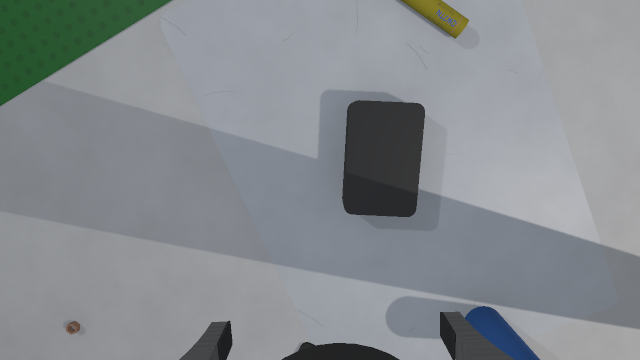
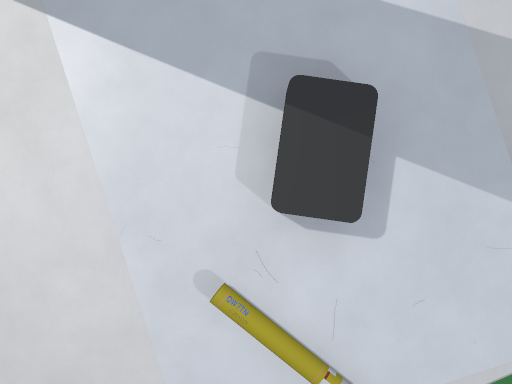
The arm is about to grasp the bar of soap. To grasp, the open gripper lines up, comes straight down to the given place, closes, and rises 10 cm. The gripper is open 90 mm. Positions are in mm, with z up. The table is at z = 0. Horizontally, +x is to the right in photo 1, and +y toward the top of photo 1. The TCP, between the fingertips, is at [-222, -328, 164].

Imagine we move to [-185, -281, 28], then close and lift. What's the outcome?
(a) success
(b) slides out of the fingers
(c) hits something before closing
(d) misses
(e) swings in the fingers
d

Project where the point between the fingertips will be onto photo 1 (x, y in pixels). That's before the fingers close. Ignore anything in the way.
[378, 174]

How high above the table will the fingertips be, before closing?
28 mm

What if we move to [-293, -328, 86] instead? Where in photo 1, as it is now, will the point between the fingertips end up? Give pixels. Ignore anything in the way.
[221, 259]

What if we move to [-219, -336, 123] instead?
[337, 298]

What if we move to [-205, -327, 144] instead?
[369, 302]

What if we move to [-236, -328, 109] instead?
[307, 274]

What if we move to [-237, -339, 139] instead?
[302, 320]

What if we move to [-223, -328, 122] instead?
[331, 284]

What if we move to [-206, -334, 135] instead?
[364, 307]
